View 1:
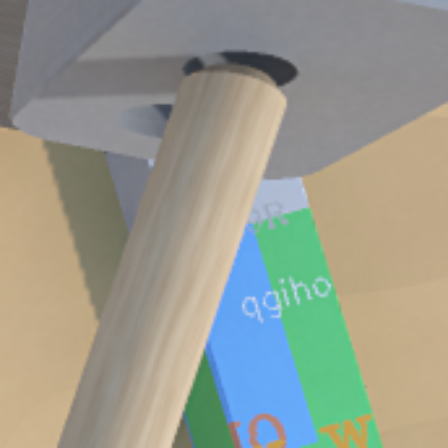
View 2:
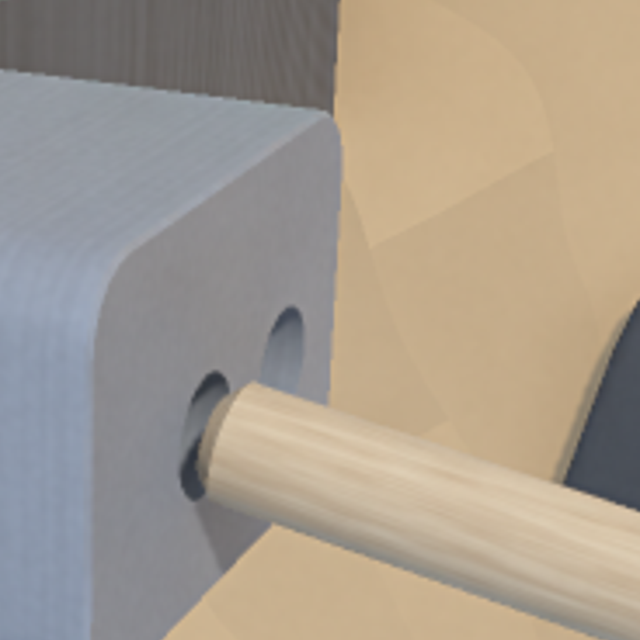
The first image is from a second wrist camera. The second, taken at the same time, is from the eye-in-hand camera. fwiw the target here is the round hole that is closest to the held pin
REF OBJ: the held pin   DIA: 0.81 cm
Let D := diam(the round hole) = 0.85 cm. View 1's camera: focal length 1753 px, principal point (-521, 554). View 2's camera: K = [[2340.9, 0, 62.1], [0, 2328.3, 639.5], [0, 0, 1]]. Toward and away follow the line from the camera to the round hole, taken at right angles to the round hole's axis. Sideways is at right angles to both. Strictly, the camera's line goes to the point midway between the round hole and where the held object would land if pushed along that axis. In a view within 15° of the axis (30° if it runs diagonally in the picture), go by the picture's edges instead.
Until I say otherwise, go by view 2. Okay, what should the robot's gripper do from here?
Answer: Swing the held pin's rear end 8 deg toward the top of the picture and 4 deg to the near side, pivoting on its leading end. Then push it straight in.
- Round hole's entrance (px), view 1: (239, 71)
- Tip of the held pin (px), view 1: (238, 79)
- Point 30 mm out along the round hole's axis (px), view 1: (180, 442)
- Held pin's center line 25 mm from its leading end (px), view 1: (137, 375)
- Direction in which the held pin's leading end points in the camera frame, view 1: [0.34, -0.94, 0.05]
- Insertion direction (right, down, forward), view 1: [0.18, -0.98, 0.06]
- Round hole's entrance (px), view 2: (205, 436)
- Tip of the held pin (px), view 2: (215, 436)
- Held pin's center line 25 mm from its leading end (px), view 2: (591, 566)
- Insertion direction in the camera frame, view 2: [-0.90, -0.21, 0.39]
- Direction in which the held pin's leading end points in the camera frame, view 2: [-0.89, -0.34, 0.30]
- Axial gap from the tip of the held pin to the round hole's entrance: 0.6 mm
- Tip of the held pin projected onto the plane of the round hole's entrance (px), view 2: (206, 434)
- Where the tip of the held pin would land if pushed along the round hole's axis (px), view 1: (239, 72)

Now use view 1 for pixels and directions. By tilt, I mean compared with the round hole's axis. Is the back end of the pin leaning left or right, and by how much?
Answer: Left, 9°

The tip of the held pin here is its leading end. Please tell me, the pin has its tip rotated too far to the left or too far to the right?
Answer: Too far to the right.

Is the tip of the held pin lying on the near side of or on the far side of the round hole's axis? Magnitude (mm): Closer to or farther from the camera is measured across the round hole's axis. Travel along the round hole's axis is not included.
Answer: Far side, 0.2 mm
